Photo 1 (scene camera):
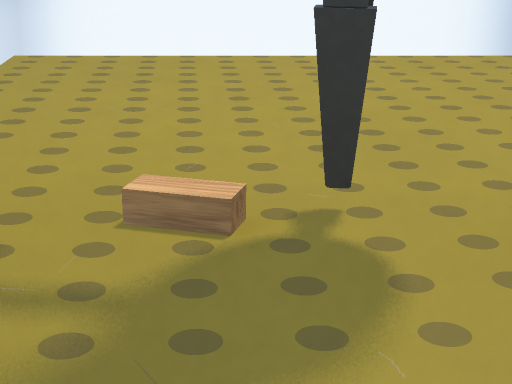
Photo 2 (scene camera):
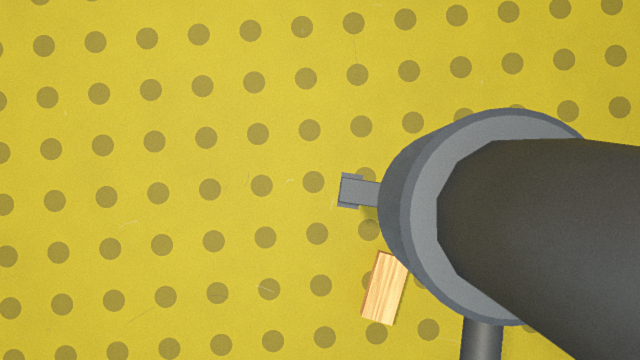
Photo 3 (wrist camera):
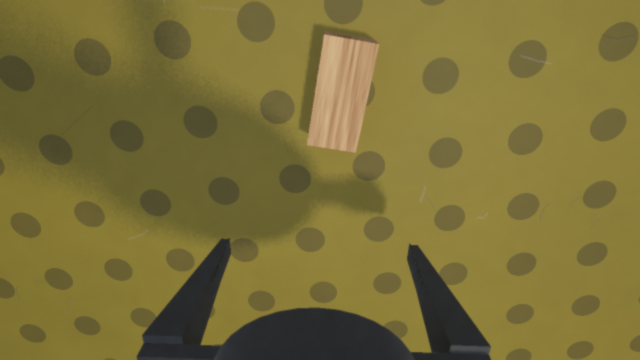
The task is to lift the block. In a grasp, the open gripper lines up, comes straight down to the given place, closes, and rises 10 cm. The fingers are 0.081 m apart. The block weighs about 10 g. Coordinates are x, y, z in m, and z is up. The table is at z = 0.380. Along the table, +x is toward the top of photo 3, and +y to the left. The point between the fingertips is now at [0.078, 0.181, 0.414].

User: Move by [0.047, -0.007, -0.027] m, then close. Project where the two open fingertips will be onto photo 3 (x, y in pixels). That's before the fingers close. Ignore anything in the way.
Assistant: [249, 128] and [423, 133]

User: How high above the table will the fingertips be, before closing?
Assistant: 0.007 m

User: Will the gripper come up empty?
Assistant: No.

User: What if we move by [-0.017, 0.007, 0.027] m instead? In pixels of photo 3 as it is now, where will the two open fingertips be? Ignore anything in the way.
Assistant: [203, 316] and [398, 323]

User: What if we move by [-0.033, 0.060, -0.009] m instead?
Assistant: [125, 286] and [282, 291]

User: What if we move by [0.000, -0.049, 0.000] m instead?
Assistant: [338, 246] and [516, 252]

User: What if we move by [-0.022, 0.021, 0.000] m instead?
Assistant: [192, 283] and [360, 289]
